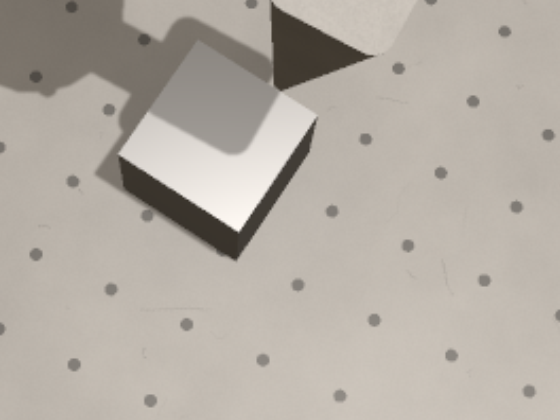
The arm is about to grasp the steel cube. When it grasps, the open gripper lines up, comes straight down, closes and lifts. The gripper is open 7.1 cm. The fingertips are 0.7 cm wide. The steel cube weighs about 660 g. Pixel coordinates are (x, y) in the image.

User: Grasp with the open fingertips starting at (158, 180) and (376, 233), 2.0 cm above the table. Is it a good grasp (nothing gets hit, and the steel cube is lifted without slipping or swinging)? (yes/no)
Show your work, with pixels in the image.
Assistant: Way in: a finger hits the steel cube at (158, 151).
Answer: no
